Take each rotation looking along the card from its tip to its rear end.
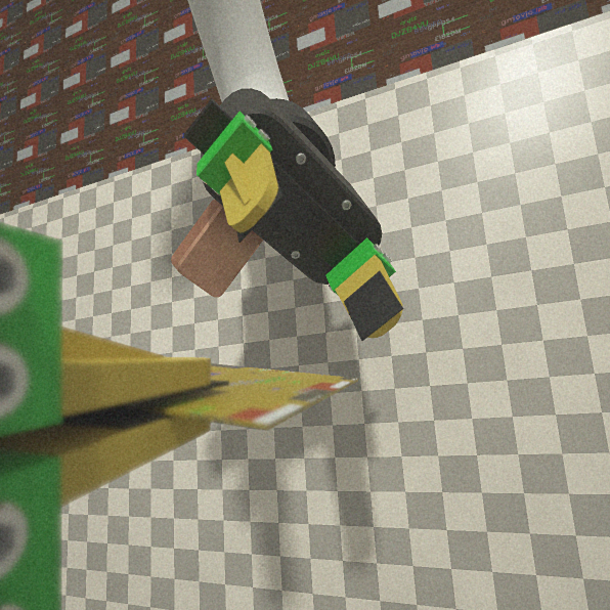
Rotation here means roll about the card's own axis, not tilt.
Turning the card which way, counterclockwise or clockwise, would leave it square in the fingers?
clockwise
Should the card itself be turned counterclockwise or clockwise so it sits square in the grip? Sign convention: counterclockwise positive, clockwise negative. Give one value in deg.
-4
